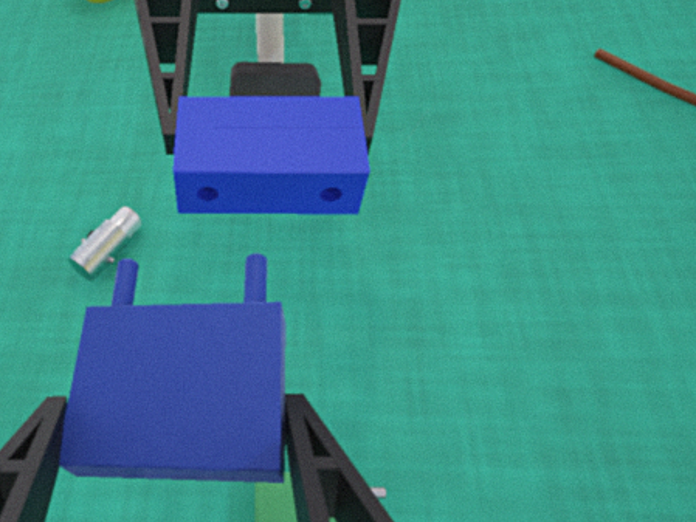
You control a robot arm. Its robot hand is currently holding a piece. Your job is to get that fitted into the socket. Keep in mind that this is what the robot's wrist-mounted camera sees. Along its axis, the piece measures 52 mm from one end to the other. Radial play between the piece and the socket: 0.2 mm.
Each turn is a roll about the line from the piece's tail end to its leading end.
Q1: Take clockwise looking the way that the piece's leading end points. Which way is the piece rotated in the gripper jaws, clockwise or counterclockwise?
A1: Counterclockwise

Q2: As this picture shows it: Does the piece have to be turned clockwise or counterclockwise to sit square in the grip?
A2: Clockwise
